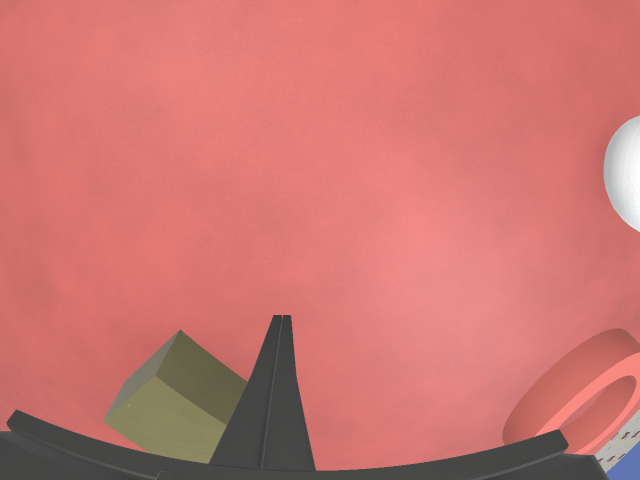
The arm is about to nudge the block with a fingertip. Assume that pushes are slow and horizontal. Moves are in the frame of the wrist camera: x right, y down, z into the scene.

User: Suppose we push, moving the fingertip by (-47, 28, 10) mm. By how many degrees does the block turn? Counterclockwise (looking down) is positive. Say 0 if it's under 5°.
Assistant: 21

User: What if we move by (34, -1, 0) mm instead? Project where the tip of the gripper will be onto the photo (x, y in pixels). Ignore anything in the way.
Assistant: (384, 329)

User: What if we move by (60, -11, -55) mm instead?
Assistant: (556, 342)

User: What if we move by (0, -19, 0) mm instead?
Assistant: (282, 276)

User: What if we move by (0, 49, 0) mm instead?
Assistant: (286, 448)
